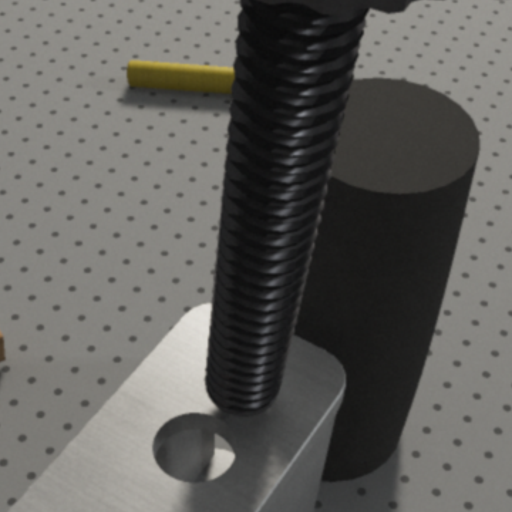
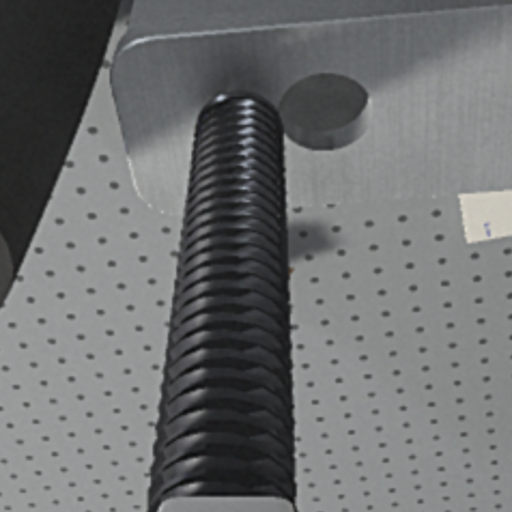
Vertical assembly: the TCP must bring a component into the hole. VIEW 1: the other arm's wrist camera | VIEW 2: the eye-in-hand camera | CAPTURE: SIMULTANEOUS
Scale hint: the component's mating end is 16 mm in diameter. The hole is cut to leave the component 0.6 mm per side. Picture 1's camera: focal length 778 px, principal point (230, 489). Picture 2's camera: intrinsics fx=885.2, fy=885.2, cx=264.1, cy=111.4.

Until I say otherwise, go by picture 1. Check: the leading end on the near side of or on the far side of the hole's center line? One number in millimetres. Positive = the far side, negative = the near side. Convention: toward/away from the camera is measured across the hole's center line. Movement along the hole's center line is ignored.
12.0
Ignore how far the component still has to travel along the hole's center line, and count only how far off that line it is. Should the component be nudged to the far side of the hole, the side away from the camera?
No
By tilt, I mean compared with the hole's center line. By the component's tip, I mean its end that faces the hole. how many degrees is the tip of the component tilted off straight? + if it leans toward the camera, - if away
-2°
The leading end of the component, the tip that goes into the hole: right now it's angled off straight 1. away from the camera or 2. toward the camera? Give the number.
1
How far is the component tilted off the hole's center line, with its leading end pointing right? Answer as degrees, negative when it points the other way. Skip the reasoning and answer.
-4
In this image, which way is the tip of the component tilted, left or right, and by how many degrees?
Left, 4 degrees
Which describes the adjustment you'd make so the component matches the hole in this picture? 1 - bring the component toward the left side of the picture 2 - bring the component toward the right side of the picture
1
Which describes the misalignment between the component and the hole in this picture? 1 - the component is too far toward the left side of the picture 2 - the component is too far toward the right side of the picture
2
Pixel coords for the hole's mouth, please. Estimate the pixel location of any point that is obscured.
(194, 446)
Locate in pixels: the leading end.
(241, 386)
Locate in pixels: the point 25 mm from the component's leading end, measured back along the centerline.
(254, 306)
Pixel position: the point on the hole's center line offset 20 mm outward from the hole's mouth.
(192, 386)
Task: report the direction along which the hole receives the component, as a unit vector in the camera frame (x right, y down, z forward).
[-0.02, 0.50, 0.86]
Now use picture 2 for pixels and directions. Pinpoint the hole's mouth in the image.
(325, 113)
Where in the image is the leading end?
(239, 127)
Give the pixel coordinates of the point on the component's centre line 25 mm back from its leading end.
(235, 213)
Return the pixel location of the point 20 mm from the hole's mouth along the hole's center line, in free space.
(333, 184)
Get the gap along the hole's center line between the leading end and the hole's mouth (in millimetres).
4.5
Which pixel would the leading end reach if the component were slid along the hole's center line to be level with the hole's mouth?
(239, 112)
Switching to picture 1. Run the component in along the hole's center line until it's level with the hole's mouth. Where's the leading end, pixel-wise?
(241, 399)
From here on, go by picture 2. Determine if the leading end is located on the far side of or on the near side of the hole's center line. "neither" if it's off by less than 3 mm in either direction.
neither
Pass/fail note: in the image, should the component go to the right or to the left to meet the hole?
To the right
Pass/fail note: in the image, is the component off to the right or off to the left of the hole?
Off to the left
